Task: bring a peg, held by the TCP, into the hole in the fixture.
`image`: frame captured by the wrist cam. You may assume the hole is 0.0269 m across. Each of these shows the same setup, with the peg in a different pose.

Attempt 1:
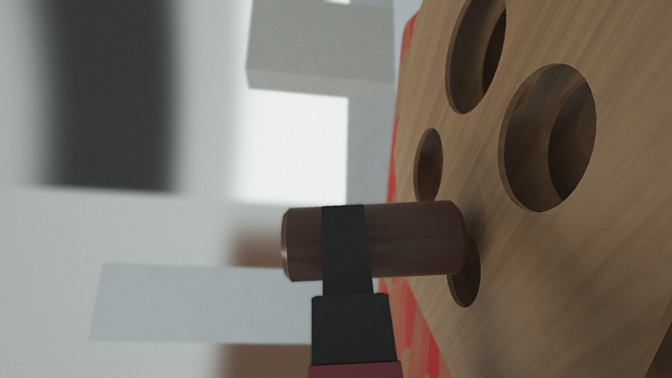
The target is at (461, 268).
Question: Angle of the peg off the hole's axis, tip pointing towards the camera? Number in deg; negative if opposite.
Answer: 8
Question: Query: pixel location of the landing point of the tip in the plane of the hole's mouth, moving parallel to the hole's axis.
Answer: (468, 237)

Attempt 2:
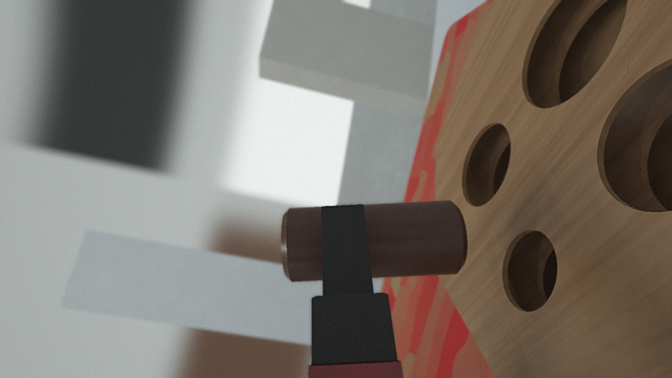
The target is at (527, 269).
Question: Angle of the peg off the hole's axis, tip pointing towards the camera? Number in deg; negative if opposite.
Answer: 9
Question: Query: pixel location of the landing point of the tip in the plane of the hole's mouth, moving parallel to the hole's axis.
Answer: (515, 248)

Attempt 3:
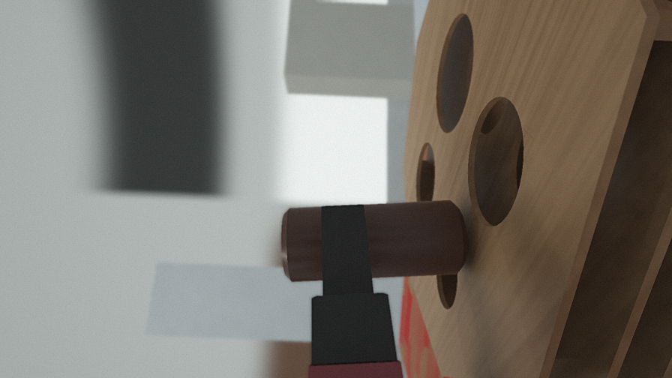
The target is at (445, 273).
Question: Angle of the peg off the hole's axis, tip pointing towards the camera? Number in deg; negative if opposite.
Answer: 1
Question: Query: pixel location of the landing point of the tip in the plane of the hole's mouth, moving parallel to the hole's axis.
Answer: (464, 236)

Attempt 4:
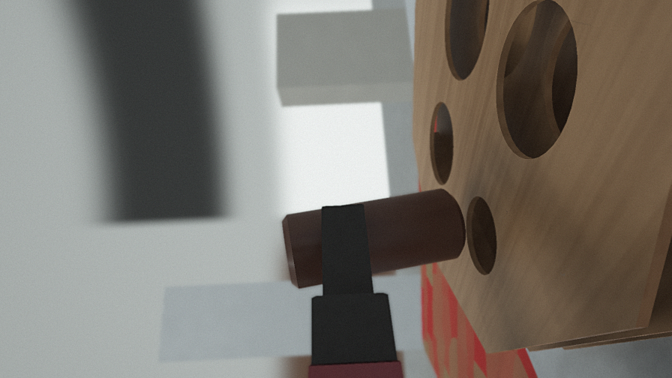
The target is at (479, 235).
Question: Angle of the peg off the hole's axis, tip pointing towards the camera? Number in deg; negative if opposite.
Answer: -6
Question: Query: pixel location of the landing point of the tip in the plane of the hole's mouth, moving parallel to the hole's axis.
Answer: (474, 221)

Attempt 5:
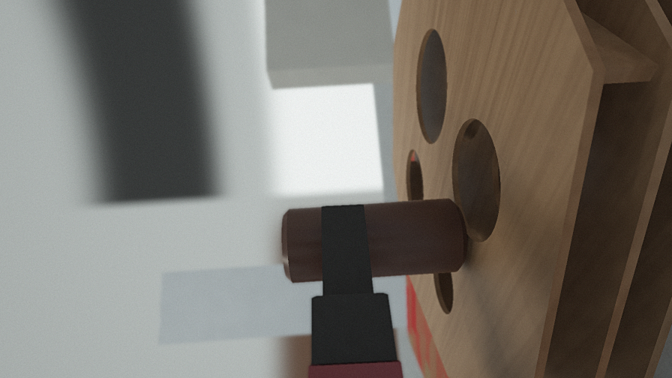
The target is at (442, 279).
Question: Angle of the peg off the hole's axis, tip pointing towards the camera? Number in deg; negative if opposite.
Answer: 0
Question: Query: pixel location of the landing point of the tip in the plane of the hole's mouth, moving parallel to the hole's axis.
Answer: (459, 234)

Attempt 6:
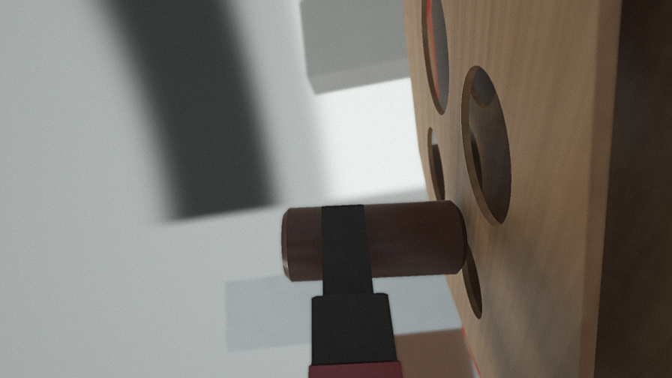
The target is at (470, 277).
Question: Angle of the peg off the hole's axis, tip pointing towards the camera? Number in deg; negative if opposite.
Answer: -8
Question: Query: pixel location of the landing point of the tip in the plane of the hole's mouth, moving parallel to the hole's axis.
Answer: (462, 235)

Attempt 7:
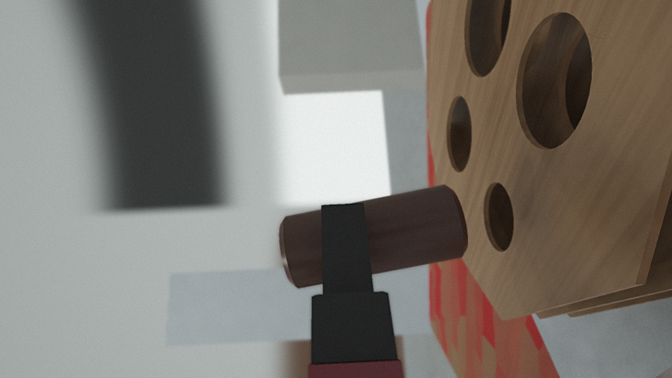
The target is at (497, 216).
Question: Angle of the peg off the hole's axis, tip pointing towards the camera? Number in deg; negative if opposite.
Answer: 4
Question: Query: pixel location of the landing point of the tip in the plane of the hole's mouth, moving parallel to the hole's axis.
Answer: (520, 216)

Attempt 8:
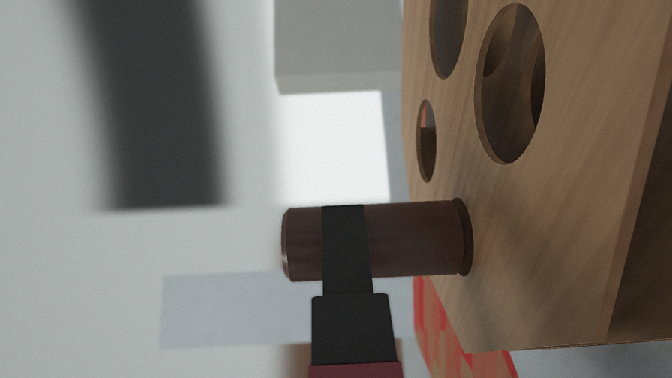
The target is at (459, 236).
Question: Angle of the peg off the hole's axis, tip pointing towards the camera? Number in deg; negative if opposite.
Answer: 0
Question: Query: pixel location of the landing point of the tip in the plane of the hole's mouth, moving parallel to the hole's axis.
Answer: (459, 236)
